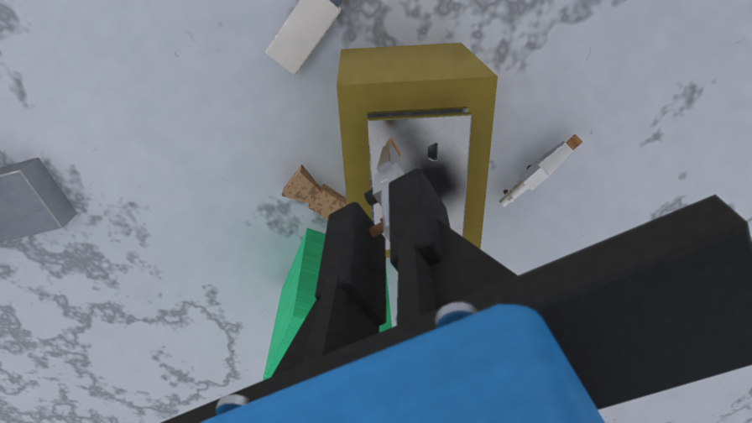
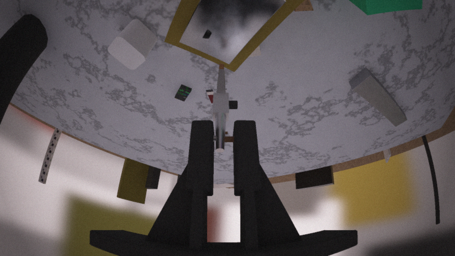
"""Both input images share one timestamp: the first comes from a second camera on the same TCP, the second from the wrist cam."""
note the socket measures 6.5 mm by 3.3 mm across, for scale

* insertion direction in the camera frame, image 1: [-0.03, -0.52, 0.85]

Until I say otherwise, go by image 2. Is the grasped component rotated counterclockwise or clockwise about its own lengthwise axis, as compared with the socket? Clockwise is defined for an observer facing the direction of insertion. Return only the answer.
counterclockwise

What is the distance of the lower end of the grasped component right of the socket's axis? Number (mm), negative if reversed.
+11.2

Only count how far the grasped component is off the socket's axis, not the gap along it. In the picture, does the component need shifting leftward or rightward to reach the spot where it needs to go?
It needs shifting leftward.
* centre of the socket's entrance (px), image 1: [432, 152]

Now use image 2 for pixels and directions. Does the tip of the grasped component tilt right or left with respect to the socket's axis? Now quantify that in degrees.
left, 4°

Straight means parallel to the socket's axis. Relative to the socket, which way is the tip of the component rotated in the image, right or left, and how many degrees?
Left, 4 degrees
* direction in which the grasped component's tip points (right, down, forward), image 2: [0.01, -0.90, 0.43]
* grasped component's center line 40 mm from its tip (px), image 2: [220, 133]
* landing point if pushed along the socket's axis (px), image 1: [389, 133]
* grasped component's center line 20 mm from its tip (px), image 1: [392, 176]
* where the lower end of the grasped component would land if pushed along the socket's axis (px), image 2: [223, 54]

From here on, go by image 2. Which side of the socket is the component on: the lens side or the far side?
the far side

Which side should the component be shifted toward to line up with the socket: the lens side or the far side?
the lens side
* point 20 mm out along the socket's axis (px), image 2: [201, 55]
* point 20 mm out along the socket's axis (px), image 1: [442, 179]
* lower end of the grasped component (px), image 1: [392, 146]
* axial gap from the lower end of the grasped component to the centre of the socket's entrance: 11.4 mm
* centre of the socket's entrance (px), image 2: [207, 34]
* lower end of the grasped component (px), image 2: [221, 66]
